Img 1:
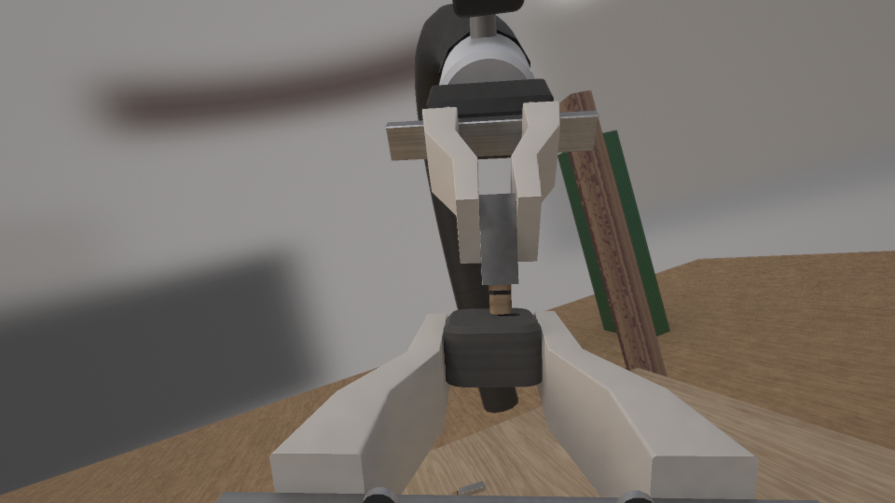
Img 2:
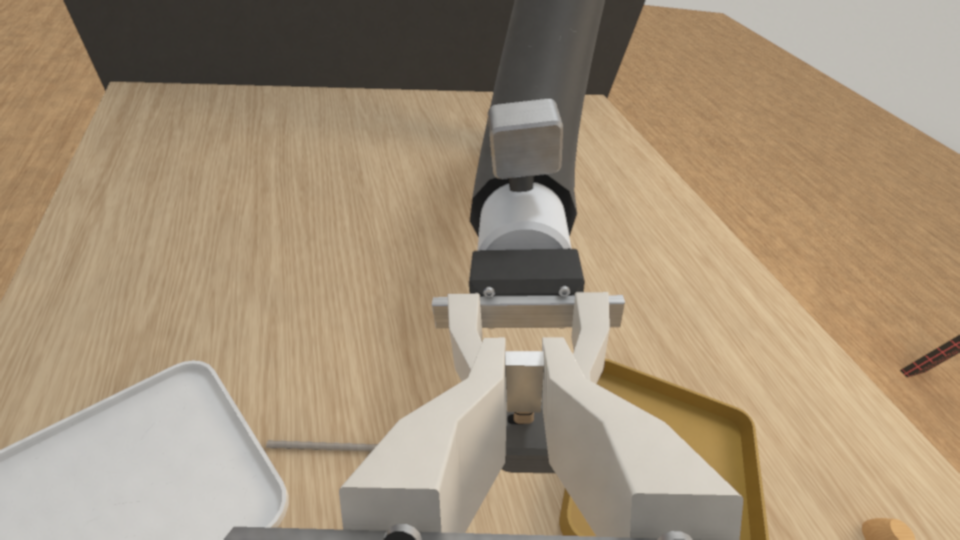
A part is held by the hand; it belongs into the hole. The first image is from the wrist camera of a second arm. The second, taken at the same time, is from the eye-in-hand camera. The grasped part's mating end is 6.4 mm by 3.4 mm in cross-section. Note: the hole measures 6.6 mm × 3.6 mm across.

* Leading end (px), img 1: (500, 312)
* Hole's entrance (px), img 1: (508, 314)
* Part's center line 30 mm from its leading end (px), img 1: (497, 210)
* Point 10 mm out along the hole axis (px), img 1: (507, 281)
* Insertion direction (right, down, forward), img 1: [0.04, 1.00, 0.07]
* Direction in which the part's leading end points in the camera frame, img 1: [0.04, 1.00, 0.08]
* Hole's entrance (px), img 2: (516, 419)
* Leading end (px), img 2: (523, 418)
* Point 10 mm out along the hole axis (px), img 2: (516, 404)
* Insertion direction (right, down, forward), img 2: [0.06, 0.71, 0.71]
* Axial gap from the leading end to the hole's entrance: 0.6 mm
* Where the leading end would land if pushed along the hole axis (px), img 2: (523, 419)
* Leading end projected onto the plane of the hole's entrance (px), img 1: (501, 314)
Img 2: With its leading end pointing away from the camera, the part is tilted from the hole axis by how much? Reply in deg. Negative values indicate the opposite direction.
0
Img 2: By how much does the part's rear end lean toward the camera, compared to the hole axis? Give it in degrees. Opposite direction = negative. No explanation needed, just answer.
0
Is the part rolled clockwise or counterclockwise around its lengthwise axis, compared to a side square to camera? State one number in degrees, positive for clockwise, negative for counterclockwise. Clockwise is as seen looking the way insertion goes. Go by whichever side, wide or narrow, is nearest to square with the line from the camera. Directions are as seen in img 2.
-2
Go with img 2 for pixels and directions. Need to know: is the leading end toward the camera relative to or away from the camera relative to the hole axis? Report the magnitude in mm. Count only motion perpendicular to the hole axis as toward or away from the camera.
Toward, 0.1 mm
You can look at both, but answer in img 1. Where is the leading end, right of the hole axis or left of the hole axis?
Left
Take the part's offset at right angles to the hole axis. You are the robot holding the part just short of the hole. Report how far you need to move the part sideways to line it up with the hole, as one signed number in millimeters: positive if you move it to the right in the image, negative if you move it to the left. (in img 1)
+2.3 mm
